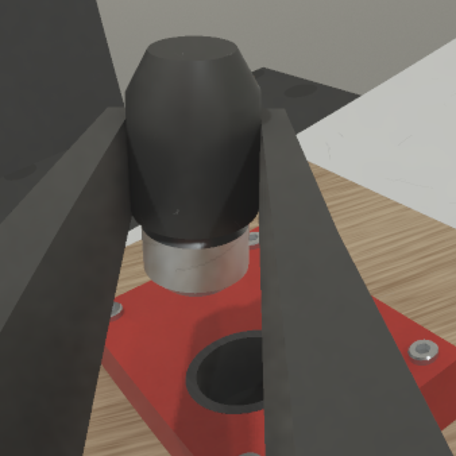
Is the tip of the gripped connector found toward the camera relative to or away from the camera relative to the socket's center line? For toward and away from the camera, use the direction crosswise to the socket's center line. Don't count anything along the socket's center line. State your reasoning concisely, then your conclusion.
Tip at (196, 275), socket at (245, 369)
Gap along the axis ≈ 21.0 mm
Pushed straight in, it lands at (221, 361)
Its miss has a component of 13.9 px away from the camera
Scale that way ≈ 3.45 px/mm
Offset = 13.9 / 3.45 = 4.0 mm
Answer: away
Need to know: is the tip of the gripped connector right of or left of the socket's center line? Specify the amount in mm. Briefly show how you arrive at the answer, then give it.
Tip at (196, 275), socket at (245, 369)
Gap along the axis ≈ 21.0 mm
Pushed straight in, it lands at (221, 361)
Its miss has a component of 21.2 px left
Scale that way ≈ 5.31 px/mm
Offset = 21.2 / 5.31 = 4.0 mm
Answer: left, 4.0 mm
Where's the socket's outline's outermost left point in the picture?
(196, 382)
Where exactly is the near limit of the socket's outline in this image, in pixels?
(255, 403)
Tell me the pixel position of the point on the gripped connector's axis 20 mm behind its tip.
(194, 174)
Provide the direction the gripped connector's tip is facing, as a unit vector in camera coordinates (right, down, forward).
[0.00, 0.95, 0.32]
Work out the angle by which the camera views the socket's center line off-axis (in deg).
48°
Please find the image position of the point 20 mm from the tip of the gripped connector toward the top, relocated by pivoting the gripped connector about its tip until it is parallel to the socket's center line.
(169, 177)
